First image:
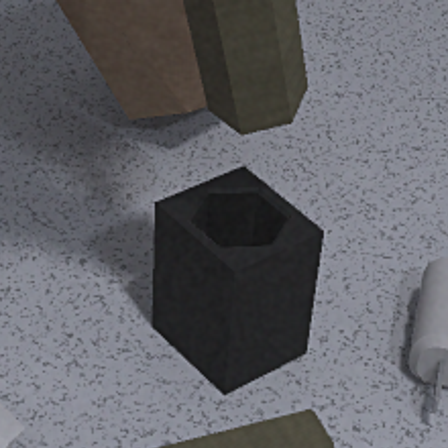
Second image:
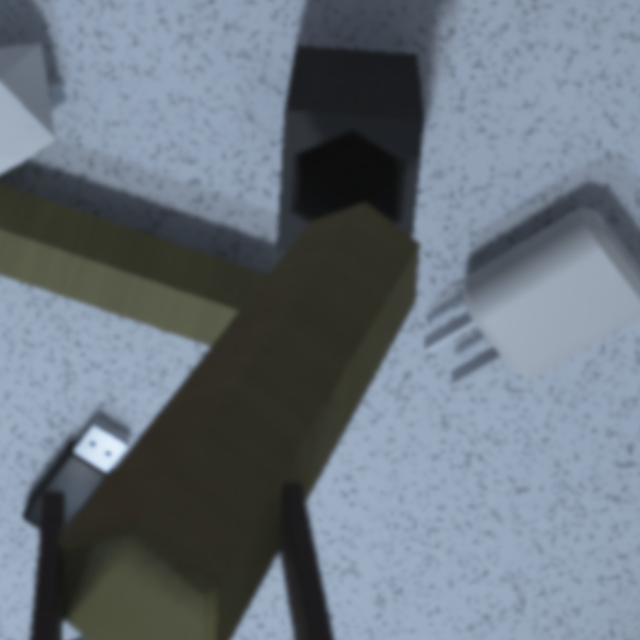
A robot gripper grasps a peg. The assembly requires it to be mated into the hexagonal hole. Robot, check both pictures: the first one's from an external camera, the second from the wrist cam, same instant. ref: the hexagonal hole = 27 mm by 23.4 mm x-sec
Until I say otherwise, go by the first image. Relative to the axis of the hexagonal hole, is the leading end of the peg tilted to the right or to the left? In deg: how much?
right, 12 degrees

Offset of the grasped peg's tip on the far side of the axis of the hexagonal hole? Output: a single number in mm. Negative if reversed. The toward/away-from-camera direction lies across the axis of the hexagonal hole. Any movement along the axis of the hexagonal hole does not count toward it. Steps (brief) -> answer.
The first image: leading end at (258, 101), hexagonal hole at (239, 216)
The second image: leading end at (364, 258), hexagonal hole at (348, 187)
Let g be the gap along the axis, d the offset away from the first image's camera, and s the offset to the right in the first image
s ≈ 2.4 mm
In the first image it looks 29.0 mm out along the axis: 0.79 g + 0.61 d = 29.0
In the second image it looks 14.1 mm out along the axis: 0.42 g - 0.65 d + 0.63 s = 14.1
Solving: g = 34.5 mm, d = 2.9 mm
Final answer: 2.9

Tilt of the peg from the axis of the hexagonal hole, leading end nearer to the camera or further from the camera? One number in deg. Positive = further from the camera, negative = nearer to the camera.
12

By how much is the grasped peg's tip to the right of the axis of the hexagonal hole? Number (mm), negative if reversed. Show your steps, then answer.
Leading end at (258, 101), hexagonal hole at (239, 216)
Gap along the axis ≈ 34.3 mm
Pushed straight in, it lands at (248, 211)
Its miss has a component of 8.9 px to the right
Scale that way ≈ 3.67 px/mm
Offset = 8.9 / 3.67 = 2.4 mm
Final answer: 2.4
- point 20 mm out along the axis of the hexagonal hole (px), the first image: (244, 154)
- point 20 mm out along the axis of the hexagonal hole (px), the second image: (347, 227)
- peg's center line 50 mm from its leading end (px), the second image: (276, 391)
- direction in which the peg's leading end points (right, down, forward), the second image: [0.39, -0.32, 0.86]
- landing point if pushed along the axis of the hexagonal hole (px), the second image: (365, 186)

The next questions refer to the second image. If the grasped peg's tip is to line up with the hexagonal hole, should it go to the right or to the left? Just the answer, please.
left

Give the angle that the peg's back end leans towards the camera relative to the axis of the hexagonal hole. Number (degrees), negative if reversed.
0
